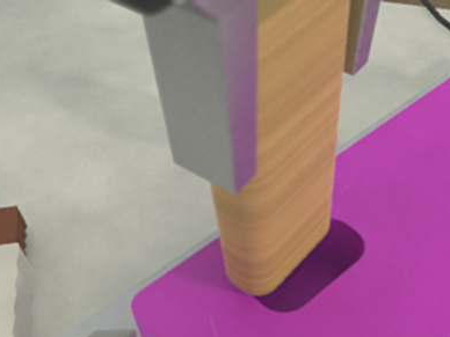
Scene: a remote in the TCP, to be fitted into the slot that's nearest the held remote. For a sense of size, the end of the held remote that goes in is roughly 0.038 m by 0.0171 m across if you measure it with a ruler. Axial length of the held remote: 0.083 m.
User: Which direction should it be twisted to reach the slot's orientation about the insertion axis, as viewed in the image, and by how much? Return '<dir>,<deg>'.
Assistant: clockwise,7

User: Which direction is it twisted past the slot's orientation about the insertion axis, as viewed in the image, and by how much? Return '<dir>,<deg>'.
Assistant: counterclockwise,7

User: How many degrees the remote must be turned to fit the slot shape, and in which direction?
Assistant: 7° clockwise

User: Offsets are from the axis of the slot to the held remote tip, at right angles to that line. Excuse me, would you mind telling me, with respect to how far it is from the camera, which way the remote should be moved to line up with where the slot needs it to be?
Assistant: Nearer the camera

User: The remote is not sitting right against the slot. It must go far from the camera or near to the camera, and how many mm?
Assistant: Near to the camera, by 3 mm.

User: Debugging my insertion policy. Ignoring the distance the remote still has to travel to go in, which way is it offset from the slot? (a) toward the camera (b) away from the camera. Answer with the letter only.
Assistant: b

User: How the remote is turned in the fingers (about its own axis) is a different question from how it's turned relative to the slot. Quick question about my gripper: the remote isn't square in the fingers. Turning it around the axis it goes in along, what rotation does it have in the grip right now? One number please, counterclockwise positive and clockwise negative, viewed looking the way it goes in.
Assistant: -5°

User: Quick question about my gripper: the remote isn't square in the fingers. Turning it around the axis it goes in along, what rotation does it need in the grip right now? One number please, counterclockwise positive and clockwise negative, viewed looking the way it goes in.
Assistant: 5°

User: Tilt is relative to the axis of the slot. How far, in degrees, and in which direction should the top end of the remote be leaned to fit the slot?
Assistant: 3° to the right

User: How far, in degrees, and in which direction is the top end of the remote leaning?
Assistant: 3° to the left

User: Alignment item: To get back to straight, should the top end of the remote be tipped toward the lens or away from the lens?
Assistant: The top end should be tipped 3° away from the lens.

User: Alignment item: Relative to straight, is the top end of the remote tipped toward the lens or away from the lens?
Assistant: The top end is tipped 3° toward the lens.

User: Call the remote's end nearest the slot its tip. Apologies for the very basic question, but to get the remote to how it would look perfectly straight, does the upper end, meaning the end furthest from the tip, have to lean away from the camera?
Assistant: Yes

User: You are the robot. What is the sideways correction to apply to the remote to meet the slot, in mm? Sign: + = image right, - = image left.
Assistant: +9 mm
